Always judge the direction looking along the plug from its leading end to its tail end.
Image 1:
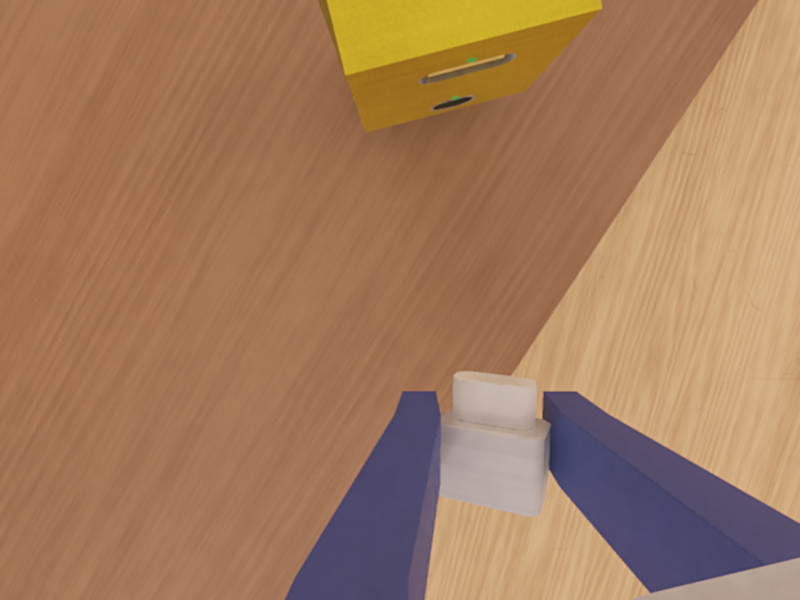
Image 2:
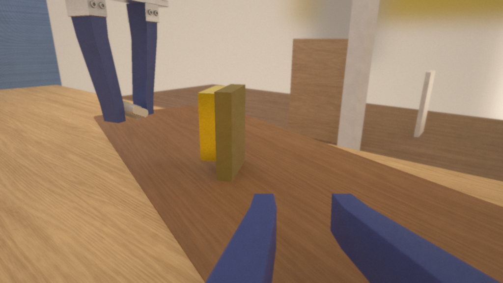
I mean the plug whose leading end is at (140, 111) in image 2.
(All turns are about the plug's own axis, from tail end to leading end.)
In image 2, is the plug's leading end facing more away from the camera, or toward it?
Toward

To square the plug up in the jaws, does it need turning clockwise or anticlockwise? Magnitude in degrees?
Anticlockwise, 24°
